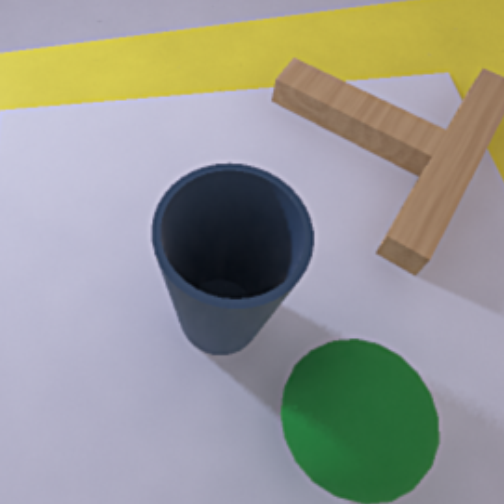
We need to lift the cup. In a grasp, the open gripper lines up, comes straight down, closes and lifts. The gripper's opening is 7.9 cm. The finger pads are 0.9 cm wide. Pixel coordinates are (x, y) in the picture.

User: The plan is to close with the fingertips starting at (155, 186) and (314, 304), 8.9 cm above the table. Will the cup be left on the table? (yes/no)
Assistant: no
